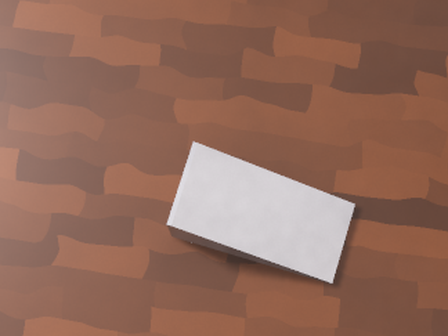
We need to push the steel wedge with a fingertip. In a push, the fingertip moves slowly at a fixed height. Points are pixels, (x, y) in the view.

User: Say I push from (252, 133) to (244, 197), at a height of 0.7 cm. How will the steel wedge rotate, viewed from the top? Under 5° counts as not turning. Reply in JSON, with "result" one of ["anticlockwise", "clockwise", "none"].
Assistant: {"result": "none"}

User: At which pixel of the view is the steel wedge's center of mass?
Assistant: (242, 210)

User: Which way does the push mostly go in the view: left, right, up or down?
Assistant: down
